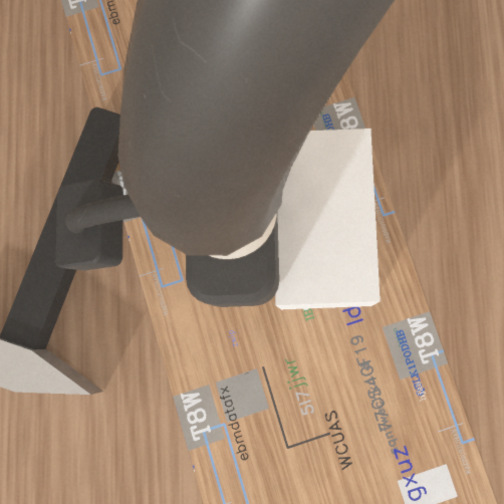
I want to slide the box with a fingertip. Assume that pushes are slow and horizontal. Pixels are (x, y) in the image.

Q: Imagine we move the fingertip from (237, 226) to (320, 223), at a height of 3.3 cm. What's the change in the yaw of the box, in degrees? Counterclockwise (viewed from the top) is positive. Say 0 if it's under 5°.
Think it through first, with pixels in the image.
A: In the image, it goes mostly right.
The center of mass is at (323, 223).
The push's line passes through the center of mass.
Pushing right, through the center of mass, slides it with almost no turn.
Answer: 0
